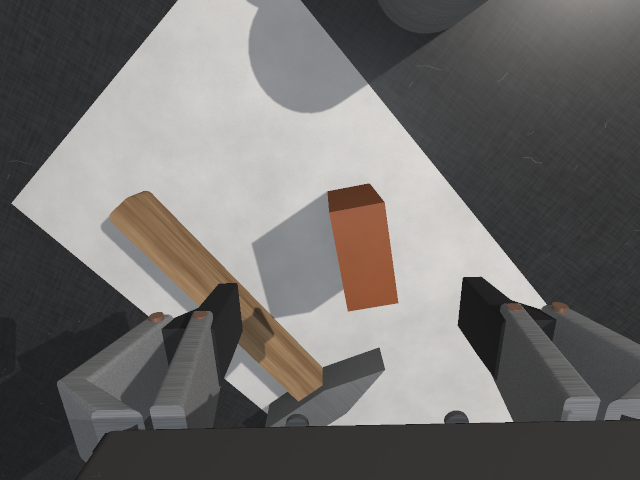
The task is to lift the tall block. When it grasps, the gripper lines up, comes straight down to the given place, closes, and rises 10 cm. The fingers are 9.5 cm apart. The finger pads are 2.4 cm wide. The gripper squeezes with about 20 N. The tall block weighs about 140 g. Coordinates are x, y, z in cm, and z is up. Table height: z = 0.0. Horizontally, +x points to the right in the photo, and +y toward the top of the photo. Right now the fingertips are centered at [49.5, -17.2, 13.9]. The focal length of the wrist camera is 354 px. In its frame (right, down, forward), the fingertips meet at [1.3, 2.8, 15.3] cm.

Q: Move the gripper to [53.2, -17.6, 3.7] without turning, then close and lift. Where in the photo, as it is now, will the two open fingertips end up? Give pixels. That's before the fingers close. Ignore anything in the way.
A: [324, 242] and [458, 239]

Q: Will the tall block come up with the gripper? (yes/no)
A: yes
